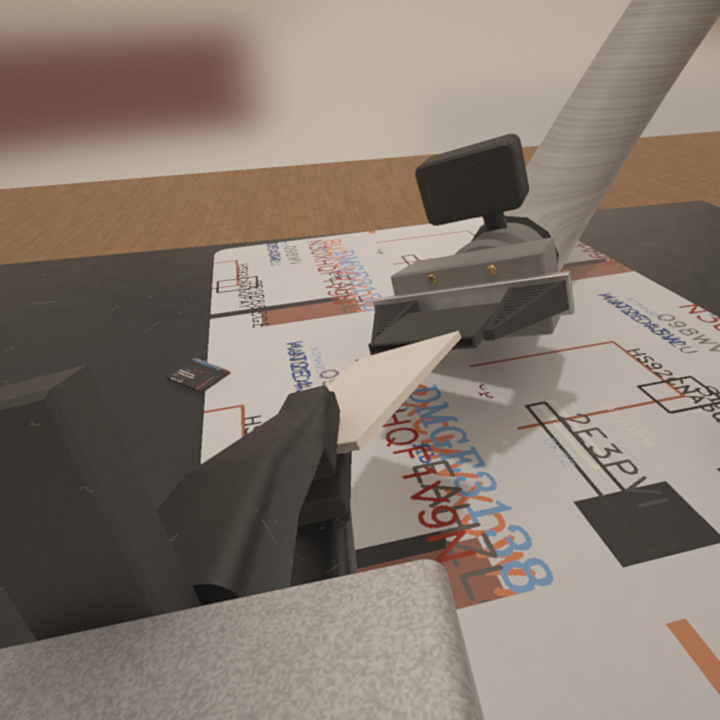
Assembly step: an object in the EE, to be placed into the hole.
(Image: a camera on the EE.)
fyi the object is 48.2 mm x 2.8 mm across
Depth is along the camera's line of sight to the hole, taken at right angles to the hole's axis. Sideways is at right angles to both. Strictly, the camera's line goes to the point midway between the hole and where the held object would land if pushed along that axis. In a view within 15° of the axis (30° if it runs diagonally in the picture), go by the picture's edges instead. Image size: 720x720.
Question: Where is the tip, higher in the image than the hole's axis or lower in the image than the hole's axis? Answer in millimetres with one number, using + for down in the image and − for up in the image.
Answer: -2.6
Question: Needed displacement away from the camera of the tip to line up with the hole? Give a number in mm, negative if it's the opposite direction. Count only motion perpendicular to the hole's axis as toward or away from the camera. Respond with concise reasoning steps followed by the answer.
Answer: Tip at (407, 348), hole at (419, 346)
Gap along the axis ≈ 12.2 mm
Pushed straight in, it lands at (418, 338)
Its miss has a component of 4.5 px towards the camera
Scale that way ≈ 1.99 px/mm
Offset = 4.5 / 1.99 = 2.3 mm
Final answer: 2.3
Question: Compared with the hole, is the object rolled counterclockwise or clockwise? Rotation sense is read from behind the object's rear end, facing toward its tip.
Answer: counterclockwise
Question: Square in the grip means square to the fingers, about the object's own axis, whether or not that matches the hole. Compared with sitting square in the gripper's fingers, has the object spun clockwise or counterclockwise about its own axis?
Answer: counterclockwise
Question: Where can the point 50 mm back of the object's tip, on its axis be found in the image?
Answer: (349, 401)
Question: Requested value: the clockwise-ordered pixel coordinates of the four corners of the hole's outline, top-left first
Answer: (370, 346), (472, 338), (473, 345), (371, 353)
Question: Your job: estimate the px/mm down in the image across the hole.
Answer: 2.3
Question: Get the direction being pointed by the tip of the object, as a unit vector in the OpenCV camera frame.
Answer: [0.46, -0.37, 0.80]
